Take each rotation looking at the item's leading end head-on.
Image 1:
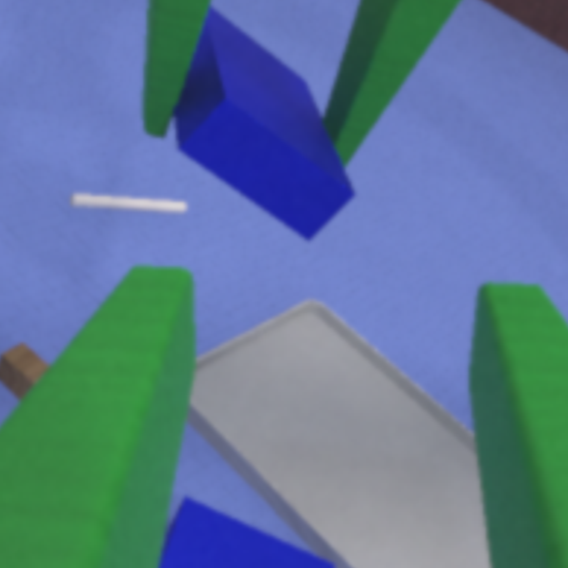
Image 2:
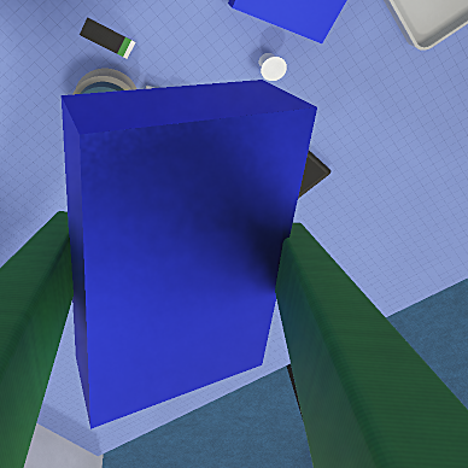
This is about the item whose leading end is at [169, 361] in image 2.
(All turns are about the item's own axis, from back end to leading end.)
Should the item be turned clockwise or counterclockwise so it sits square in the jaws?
Counterclockwise
